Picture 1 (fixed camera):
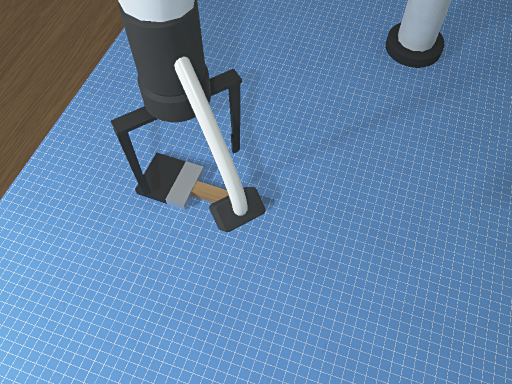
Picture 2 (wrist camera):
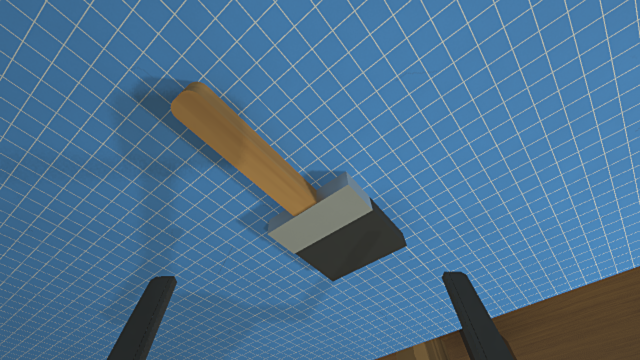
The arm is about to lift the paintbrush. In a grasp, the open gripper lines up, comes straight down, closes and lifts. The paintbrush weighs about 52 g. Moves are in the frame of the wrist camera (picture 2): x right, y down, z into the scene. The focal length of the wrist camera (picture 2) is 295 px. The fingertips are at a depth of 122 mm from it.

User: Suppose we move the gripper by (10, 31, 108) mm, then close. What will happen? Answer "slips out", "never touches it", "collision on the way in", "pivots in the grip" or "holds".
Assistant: slips out

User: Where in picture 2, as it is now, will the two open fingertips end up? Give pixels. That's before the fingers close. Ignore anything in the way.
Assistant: (257, 272) and (398, 270)

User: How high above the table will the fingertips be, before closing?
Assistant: 5 mm

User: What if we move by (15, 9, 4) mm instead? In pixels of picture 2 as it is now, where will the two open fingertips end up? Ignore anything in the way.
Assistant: (216, 295) and (473, 290)

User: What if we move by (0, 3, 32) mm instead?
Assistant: (206, 264) and (417, 261)
